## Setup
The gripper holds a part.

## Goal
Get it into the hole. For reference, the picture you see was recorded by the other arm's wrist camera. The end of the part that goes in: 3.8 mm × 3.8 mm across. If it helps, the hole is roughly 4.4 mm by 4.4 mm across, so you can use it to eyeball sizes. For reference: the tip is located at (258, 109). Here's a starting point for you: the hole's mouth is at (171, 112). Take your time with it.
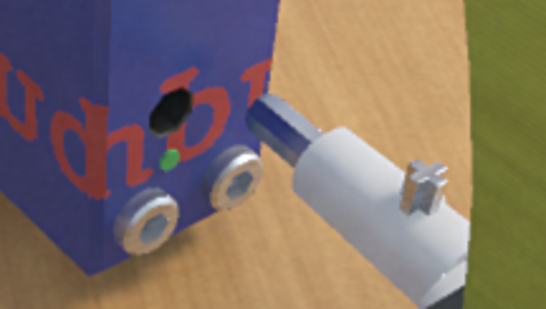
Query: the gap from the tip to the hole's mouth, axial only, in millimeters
4.0

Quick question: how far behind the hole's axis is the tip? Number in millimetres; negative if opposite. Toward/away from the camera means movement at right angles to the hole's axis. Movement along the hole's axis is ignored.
+4.3

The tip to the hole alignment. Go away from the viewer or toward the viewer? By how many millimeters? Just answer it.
4.3 mm toward

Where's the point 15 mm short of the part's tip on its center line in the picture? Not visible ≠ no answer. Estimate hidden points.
(379, 210)

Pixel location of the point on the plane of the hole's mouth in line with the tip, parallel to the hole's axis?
(229, 85)
